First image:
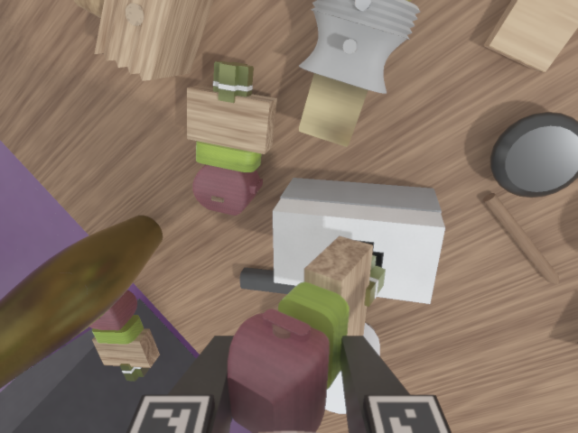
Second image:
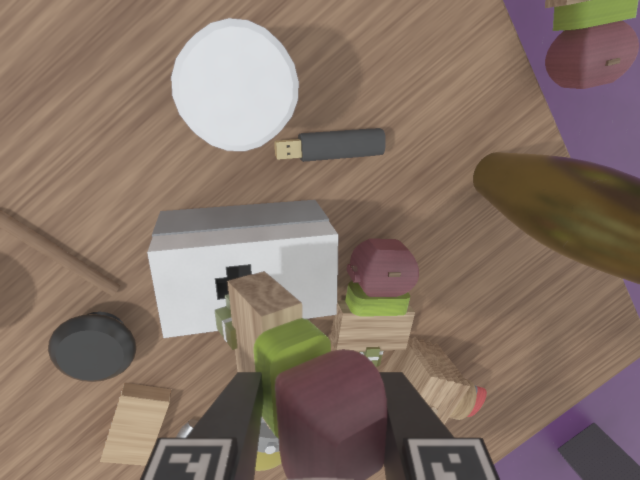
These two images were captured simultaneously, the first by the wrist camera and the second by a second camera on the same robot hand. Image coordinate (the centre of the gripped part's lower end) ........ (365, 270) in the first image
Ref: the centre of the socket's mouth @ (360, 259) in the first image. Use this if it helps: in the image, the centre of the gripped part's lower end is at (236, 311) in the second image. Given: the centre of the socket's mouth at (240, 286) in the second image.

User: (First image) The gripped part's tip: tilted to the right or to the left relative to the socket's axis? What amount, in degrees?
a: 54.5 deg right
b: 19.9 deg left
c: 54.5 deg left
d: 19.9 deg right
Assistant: d
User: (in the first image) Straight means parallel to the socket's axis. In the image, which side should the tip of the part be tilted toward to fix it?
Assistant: Left
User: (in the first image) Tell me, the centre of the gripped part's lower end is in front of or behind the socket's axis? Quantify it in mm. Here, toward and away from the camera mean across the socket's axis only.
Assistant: in front, 3 mm
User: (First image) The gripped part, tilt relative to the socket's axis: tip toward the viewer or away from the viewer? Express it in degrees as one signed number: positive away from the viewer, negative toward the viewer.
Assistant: -1.3
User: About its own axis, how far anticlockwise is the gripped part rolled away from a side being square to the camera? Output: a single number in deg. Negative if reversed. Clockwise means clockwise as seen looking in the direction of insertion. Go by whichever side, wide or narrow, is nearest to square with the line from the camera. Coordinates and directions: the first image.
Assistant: 26.4
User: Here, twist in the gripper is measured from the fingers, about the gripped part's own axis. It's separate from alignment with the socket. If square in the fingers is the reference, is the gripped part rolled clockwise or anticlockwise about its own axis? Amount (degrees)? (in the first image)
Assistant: anticlockwise, 0.7 deg
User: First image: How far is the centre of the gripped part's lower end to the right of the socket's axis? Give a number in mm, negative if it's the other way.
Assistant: 3
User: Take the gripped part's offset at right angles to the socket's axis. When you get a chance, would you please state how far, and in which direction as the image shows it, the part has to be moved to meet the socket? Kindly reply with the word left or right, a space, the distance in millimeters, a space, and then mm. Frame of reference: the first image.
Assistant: left 3 mm
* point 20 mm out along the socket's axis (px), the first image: (358, 284)
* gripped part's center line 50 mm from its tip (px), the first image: (306, 343)
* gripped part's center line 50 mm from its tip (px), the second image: (300, 385)
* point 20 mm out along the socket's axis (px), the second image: (243, 312)
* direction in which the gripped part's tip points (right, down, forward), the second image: [-0.55, -0.32, 0.78]
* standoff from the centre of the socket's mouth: 14 mm
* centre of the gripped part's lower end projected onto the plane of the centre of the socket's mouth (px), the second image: (234, 293)
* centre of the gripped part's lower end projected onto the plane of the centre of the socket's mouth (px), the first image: (366, 254)
